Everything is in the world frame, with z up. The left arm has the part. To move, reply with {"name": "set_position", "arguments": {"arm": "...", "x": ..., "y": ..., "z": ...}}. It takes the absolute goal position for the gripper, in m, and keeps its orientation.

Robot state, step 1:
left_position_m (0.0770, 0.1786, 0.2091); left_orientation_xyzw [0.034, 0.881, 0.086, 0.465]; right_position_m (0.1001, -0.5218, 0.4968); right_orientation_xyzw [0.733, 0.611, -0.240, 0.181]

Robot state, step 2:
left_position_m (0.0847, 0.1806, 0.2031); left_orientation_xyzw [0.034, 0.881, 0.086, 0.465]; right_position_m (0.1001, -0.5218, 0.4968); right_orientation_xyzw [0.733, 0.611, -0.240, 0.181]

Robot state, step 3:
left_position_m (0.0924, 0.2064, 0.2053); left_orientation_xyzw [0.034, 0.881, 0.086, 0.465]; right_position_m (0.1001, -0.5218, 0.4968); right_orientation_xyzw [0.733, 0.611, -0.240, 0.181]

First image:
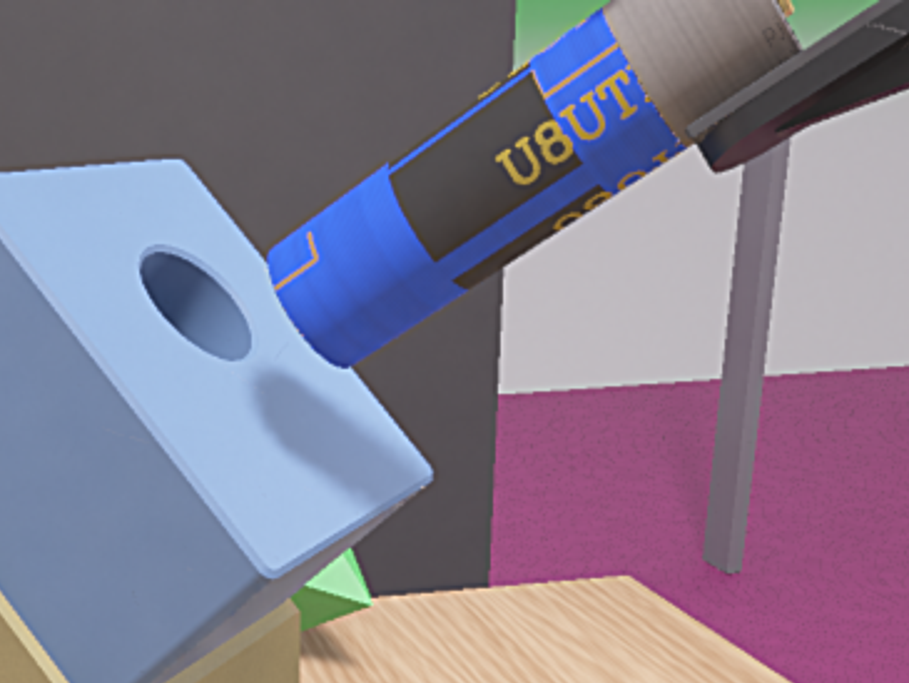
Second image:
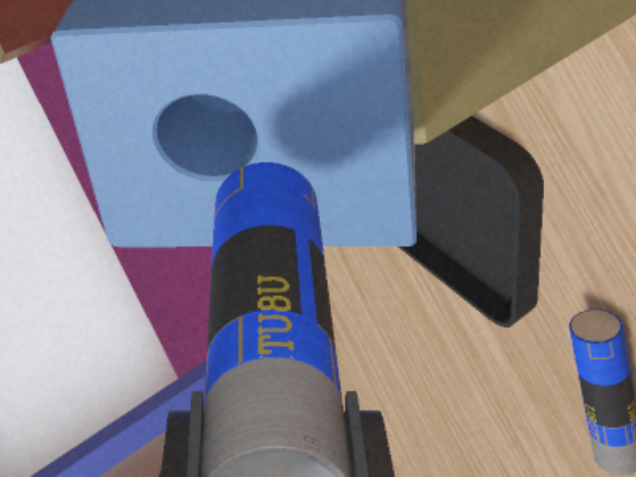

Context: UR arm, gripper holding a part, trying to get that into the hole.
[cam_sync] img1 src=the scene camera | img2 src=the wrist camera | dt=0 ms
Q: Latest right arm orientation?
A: [0.733, 0.611, -0.240, 0.181]
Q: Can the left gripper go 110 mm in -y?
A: {"name": "set_position", "arguments": {"arm": "left", "x": 0.0924, "y": 0.0964, "z": 0.2053}}
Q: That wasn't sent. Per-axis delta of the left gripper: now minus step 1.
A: (0.0154, 0.0278, -0.0038)
